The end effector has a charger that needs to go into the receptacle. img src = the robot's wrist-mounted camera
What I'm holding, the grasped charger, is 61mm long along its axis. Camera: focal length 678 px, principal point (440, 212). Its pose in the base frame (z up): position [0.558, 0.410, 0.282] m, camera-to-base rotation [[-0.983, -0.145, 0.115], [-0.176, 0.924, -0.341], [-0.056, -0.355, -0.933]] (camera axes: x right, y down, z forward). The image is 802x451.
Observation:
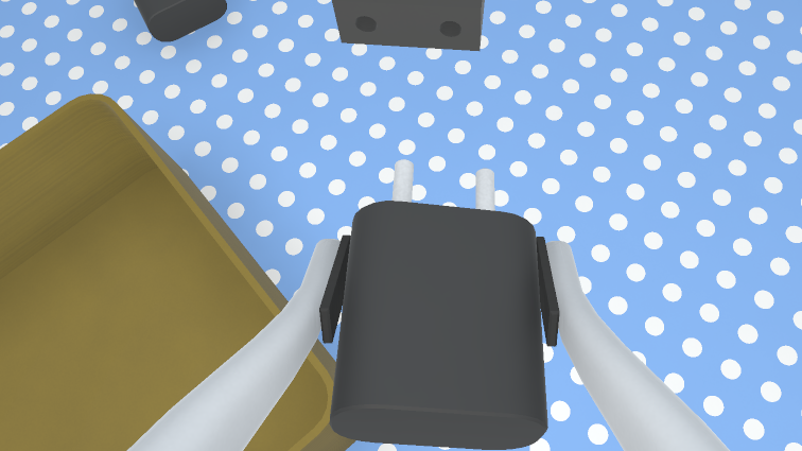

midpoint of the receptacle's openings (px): (408, 26)
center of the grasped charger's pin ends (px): (444, 168)
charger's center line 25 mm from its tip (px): (442, 261)
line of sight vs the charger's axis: 52°
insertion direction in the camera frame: [0.10, -0.88, 0.46]
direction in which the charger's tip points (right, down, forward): [0.02, -0.83, 0.56]
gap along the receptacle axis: 23 mm
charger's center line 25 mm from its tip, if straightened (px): (433, 266)
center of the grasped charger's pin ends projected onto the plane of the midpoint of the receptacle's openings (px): (454, 88)
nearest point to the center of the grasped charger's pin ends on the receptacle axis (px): (394, 111)

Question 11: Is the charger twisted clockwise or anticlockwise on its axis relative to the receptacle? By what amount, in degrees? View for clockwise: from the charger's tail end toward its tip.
9° clockwise

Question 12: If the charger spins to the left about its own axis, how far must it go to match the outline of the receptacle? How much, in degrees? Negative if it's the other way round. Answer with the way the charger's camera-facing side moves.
9

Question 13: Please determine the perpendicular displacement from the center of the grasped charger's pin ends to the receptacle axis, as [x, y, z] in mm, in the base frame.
[10.0, -1.8, 21.0]

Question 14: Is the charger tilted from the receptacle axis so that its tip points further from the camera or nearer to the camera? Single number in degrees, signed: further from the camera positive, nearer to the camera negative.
7

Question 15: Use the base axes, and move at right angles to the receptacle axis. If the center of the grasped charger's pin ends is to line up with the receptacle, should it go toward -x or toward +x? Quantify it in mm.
10 mm +x

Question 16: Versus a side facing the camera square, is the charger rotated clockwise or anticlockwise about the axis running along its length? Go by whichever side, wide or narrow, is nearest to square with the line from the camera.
clockwise

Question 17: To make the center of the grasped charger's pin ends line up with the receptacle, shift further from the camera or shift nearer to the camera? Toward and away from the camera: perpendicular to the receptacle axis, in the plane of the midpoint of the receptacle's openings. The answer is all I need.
nearer

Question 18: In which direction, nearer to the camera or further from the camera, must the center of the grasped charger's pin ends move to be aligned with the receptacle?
nearer

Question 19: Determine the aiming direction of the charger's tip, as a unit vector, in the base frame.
[0.16, -0.96, -0.23]

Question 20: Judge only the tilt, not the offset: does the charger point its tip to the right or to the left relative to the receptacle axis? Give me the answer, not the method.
left

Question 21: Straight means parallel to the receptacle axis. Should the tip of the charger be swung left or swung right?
It should be swung right.

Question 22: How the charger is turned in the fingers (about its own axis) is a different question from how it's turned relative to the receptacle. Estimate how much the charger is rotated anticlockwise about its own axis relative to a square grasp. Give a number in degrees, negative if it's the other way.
-9
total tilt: 8°
